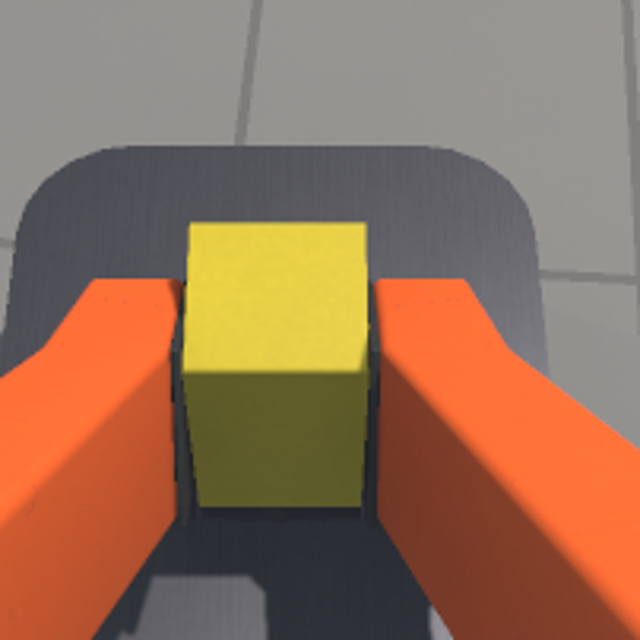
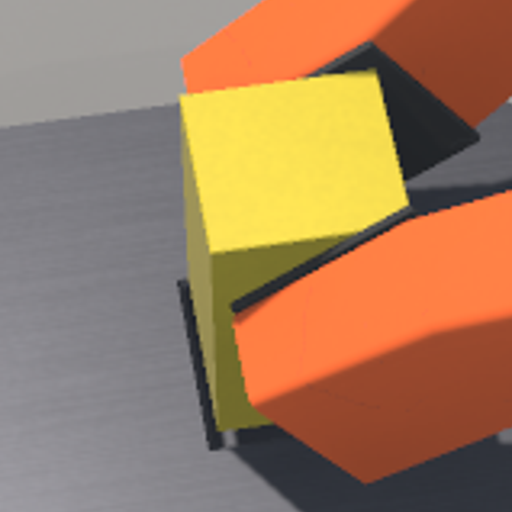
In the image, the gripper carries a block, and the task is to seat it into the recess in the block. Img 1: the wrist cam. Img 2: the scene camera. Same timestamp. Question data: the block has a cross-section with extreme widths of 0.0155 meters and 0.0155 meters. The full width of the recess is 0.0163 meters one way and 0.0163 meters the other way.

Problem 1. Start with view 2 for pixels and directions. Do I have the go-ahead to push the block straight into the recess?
Yes. It's lined up and straight, so guide it straight in.

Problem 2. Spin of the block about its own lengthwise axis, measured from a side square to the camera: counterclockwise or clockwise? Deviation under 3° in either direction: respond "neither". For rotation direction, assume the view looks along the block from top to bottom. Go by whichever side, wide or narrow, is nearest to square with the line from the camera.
Counterclockwise

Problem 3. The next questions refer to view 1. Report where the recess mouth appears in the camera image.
[280, 442]

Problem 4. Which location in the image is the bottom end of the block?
[280, 437]

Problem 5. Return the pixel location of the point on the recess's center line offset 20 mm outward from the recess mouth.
[277, 329]

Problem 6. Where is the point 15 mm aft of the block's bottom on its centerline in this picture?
[278, 353]

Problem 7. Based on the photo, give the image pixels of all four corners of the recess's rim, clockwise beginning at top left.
[201, 373], [360, 373], [364, 515], [195, 515]

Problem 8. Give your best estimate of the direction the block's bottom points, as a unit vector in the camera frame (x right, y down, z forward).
[0.00, 0.53, 0.85]

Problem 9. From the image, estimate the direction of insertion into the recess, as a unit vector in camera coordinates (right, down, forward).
[0.00, 0.53, 0.85]

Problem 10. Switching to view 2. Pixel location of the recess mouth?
[296, 348]

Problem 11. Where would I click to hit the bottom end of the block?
[296, 341]

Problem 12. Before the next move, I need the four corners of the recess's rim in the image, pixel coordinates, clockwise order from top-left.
[183, 284], [375, 256], [412, 415], [214, 445]

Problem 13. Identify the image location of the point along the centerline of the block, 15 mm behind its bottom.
[295, 231]

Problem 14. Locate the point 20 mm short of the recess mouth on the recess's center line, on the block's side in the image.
[295, 201]

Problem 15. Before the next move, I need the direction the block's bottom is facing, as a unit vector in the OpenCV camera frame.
[-0.02, 0.62, 0.78]

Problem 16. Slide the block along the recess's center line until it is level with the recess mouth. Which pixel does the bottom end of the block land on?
[296, 348]

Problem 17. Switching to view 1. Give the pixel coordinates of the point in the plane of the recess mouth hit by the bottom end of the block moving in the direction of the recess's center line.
[281, 442]
